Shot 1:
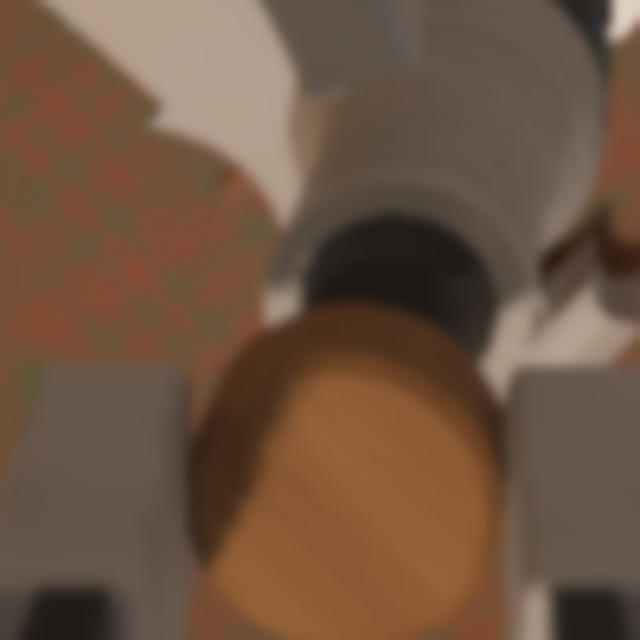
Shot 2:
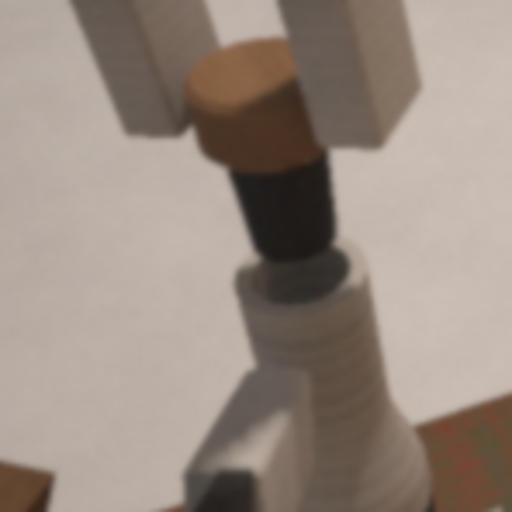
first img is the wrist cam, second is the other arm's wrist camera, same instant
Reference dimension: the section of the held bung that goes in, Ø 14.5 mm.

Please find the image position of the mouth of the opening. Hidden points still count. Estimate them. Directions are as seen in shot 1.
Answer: [397, 308]

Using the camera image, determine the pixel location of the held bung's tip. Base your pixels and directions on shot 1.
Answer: [383, 342]

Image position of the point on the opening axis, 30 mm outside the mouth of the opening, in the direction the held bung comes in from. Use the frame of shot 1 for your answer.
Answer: [353, 475]

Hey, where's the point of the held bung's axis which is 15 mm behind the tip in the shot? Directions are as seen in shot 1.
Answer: [361, 426]

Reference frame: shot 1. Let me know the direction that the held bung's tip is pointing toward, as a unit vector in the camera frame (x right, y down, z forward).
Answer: [0.08, -0.30, 0.95]

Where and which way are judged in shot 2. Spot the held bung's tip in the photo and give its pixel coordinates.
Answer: [295, 236]

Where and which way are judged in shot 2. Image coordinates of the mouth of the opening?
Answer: [300, 272]

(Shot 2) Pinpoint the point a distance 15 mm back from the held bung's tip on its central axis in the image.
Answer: [276, 151]

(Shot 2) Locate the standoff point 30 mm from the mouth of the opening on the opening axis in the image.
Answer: [262, 101]

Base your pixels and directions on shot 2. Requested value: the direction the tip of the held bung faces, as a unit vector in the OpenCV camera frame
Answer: [0.06, 0.78, 0.63]

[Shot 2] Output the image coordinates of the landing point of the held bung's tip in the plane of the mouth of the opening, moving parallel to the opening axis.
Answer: [303, 272]

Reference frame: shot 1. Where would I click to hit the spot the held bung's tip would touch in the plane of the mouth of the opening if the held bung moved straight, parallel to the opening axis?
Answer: [392, 308]

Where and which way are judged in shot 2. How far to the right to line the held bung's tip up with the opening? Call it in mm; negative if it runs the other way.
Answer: 0
